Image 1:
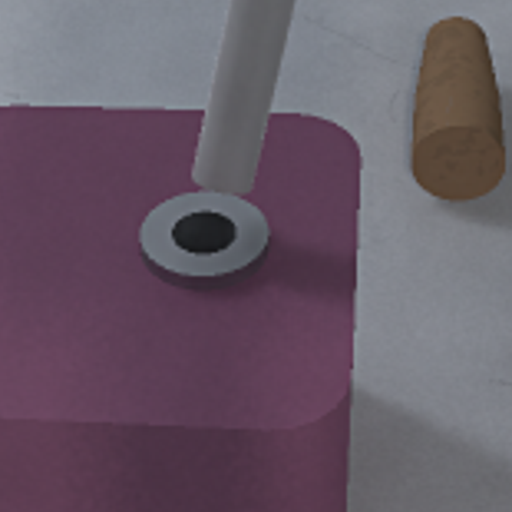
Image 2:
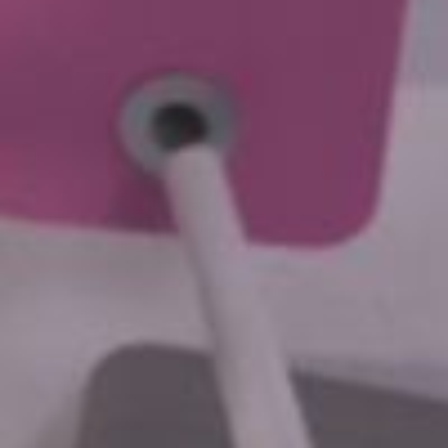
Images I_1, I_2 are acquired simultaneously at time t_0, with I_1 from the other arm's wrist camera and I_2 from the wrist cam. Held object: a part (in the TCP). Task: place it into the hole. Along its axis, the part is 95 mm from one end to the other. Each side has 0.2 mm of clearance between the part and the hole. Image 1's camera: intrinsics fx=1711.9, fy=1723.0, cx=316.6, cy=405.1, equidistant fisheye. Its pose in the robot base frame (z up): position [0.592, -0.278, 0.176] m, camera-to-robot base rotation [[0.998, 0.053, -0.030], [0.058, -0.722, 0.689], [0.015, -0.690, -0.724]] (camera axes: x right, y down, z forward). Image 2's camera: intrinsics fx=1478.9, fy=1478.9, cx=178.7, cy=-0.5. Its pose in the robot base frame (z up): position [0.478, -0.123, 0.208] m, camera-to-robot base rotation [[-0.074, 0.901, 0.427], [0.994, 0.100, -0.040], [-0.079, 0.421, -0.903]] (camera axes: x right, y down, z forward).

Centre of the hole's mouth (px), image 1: (204, 232)
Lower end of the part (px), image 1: (222, 181)
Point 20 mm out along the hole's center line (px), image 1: (199, 91)
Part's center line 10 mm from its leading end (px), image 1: (240, 100)
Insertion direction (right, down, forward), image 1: [-0.01, 0.69, 0.72]
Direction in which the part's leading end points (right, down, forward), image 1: [-0.22, 0.84, 0.49]
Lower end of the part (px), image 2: (191, 167)
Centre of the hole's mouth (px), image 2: (178, 128)
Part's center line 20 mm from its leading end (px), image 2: (227, 290)
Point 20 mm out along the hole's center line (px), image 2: (164, 216)
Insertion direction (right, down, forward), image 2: [0.08, -0.42, 0.90]
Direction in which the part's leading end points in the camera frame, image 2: [-0.19, -0.60, 0.78]
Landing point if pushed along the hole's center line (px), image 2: (195, 143)
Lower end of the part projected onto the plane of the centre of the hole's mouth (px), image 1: (223, 220)
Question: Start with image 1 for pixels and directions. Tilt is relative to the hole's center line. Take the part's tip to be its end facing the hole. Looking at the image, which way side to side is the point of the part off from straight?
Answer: Left
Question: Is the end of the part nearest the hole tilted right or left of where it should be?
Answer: left
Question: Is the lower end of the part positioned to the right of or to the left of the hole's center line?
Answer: Right
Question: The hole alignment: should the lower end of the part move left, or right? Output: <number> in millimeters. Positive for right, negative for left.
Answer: -2.2
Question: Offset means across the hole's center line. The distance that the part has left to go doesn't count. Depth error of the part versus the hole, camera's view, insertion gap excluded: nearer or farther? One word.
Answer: farther
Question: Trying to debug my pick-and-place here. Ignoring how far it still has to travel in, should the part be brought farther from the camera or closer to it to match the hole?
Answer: Closer
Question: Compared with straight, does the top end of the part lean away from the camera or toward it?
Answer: away
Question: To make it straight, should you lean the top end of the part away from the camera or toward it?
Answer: toward
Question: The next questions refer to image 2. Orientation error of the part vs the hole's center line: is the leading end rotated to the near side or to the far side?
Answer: Near side
